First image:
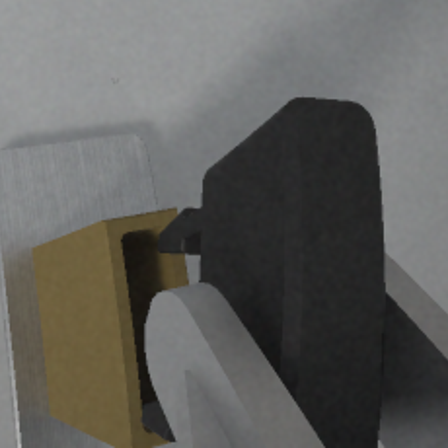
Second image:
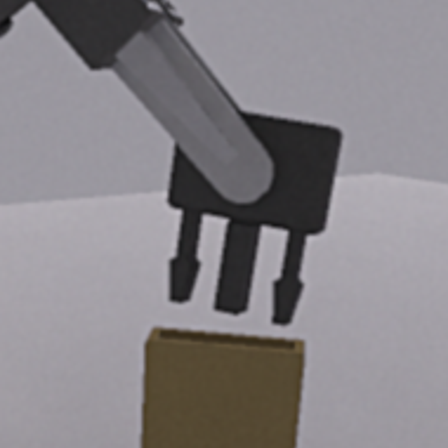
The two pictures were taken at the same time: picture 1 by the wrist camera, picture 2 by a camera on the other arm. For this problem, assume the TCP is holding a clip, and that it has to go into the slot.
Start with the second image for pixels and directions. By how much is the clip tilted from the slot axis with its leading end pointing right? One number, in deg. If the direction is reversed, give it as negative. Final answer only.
-5
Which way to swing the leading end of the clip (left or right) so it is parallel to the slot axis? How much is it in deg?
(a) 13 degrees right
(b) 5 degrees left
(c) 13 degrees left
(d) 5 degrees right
d
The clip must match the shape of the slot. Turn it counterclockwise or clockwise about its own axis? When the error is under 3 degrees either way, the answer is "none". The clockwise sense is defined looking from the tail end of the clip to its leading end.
counterclockwise
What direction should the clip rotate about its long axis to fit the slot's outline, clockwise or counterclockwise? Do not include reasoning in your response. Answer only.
counterclockwise
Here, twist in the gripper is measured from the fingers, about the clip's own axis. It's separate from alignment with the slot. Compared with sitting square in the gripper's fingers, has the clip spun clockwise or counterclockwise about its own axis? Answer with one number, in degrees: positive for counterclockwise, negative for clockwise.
-15
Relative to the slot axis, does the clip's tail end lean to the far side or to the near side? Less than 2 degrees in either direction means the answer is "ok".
far side
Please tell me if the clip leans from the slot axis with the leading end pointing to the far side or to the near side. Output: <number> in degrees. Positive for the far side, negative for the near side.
-5
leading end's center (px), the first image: (176, 328)
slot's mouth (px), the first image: (157, 329)
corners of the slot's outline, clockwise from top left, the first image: (119, 233), (166, 224), (191, 422), (143, 435)
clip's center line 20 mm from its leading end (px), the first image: (246, 313)
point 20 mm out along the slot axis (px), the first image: (235, 329)
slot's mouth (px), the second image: (227, 339)
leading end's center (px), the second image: (230, 312)
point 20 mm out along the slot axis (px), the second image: (234, 238)
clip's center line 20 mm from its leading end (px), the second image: (246, 209)
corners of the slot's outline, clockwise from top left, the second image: (161, 329), (295, 340), (295, 350), (157, 338)
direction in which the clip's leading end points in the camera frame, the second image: [-0.17, 0.94, 0.29]
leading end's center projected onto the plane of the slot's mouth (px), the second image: (228, 339)
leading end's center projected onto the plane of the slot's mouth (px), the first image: (157, 328)
